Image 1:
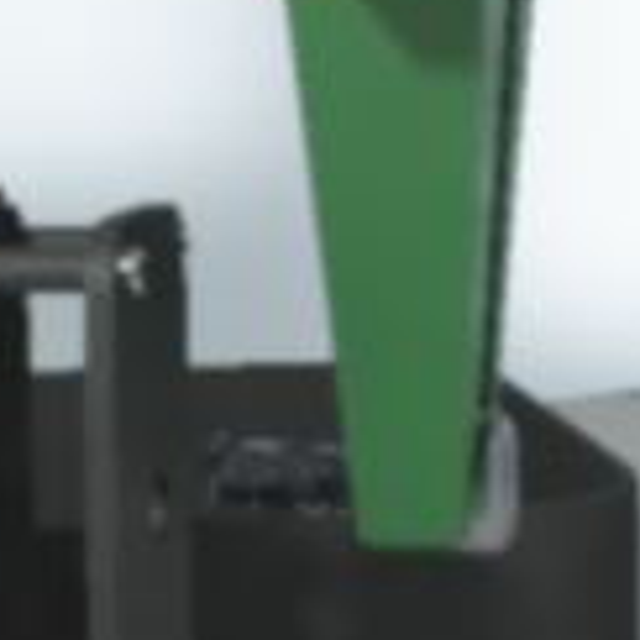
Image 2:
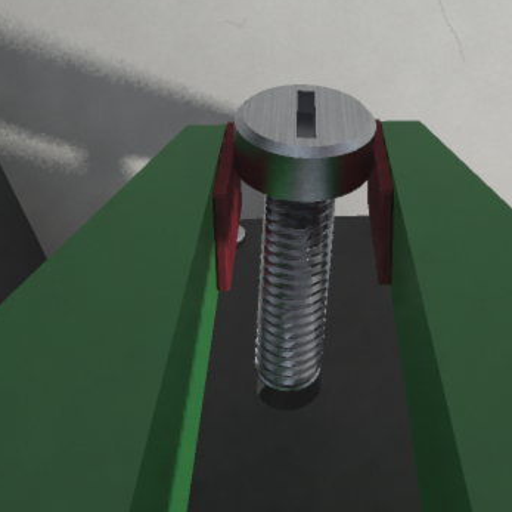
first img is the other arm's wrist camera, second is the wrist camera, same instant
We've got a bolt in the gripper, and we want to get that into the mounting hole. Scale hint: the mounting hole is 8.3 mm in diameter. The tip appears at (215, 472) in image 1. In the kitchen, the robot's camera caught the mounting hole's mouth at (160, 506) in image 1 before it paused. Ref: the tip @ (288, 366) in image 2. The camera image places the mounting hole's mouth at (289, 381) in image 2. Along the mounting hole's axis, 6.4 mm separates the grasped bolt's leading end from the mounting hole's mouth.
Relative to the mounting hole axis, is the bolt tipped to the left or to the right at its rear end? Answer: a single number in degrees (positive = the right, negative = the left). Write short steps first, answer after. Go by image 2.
Tip at (288, 366)
30 mm back along its center line: (304, 139)
If it were straight, that would be at (283, 139)
The difference has a component of 20.8 px to the right
At about 9.28 px/mm, that's 20.8 / 9.28 = 2.2 mm
Its rear end leans asin(2.2 / 30) = 4° that way, so its tip points to the left
Answer: +4
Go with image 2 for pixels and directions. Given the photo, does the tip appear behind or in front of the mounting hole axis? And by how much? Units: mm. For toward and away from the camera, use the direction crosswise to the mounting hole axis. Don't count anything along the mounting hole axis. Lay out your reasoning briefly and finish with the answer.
Image 2: tip at (288, 366), mounting hole at (289, 381)
Image 1: tip at (215, 472), mounting hole at (160, 506)
Let g be the gap along the axis, d the offset away from image 2's camera, and s the offset to the right in image 2
s ≈ -0.1 mm
In image 2 it looks 1.6 mm out along the axis: 0.69 g + 0.72 d = 1.6
In image 1 it looks -3.9 mm across the axis (down is positive): 0.97 d + 0.24 s = -3.9
Solving: g = 6.5 mm, d = -4.0 mm
Answer: in front, 4.0 mm
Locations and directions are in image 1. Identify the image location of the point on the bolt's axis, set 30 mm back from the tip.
(478, 482)
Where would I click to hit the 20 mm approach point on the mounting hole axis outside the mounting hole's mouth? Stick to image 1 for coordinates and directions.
(335, 510)
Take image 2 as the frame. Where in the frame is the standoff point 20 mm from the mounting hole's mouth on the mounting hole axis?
(286, 245)
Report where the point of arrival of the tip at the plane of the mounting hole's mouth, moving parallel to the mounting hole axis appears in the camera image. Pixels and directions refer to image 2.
(288, 409)
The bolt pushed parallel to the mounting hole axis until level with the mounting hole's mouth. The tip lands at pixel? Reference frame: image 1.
(159, 471)
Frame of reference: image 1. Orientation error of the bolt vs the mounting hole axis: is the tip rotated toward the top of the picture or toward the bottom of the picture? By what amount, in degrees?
up, 1°
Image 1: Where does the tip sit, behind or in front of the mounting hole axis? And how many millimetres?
in front, 0.8 mm
